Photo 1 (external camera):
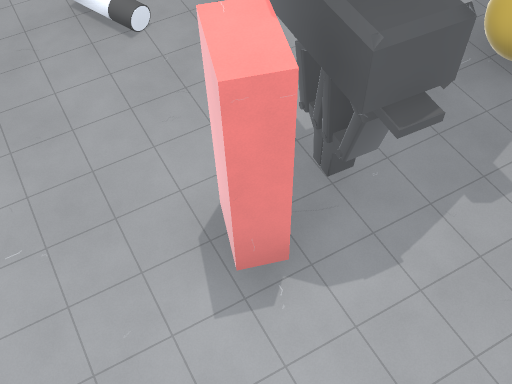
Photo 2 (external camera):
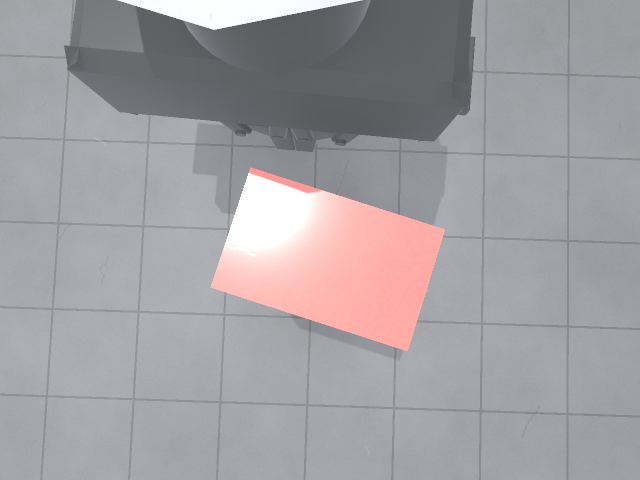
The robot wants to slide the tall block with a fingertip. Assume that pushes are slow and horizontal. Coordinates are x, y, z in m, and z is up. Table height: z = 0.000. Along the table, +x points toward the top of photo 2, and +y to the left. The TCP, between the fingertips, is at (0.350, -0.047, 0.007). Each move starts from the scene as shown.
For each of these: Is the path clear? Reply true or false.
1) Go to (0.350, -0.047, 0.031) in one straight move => true
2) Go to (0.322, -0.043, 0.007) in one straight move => false
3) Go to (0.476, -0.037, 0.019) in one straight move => true
